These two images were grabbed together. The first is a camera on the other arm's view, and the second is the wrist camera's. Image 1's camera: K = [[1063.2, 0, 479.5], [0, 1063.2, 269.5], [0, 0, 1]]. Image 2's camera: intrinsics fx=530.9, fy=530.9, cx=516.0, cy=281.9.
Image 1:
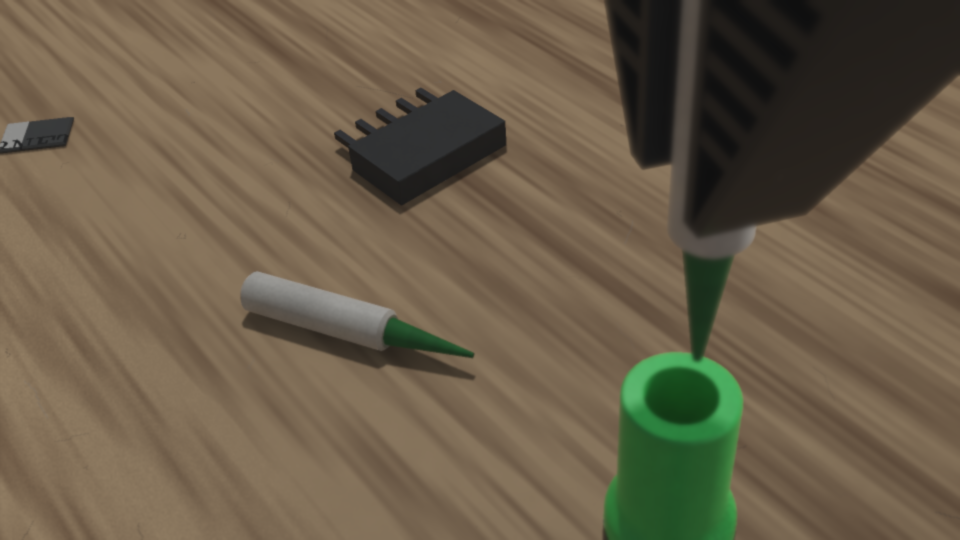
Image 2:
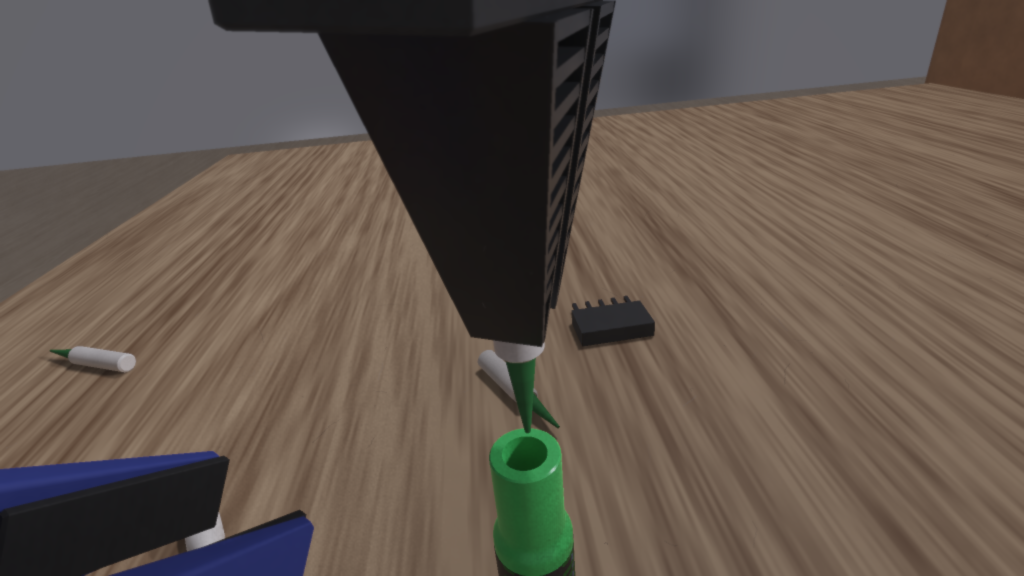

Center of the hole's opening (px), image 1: x=681, y=395
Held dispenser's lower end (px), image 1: x=697, y=358
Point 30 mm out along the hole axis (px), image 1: x=696, y=237
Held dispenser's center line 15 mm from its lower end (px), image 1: x=705, y=280
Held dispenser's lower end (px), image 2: x=527, y=431
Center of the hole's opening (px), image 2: x=524, y=453
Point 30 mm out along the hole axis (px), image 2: x=514, y=350
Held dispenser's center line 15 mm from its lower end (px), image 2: x=522, y=379
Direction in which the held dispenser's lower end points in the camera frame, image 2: [0.09, 0.88, 0.47]
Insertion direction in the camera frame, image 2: [0.08, 0.88, 0.47]
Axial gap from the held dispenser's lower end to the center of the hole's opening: 8 mm
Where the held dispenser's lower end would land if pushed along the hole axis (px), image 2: x=530, y=456
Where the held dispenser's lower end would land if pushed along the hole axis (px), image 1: x=693, y=395

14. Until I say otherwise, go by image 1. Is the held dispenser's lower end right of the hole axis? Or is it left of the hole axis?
Right

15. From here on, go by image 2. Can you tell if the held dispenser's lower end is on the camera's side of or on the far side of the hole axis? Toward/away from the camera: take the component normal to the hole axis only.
Camera's side
